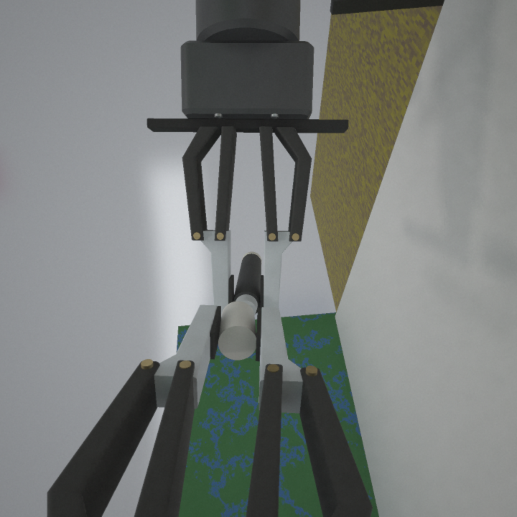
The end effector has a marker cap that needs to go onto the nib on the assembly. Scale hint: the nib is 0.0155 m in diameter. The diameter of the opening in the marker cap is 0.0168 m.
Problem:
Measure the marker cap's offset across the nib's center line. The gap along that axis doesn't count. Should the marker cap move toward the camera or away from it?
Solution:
away
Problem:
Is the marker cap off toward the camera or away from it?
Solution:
toward
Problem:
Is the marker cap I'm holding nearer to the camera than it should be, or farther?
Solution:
It's nearer than it should be.
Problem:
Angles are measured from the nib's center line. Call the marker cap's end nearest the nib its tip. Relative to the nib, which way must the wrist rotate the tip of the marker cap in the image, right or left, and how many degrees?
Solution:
Right, 4 degrees
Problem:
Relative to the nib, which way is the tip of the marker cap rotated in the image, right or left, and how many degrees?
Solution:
Left, 4 degrees
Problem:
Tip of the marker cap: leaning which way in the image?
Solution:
Left
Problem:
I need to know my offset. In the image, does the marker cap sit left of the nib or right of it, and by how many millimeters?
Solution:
Left of it, 4 mm
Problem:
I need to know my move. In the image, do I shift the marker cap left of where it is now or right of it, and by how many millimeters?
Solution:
Right of it, 4 mm
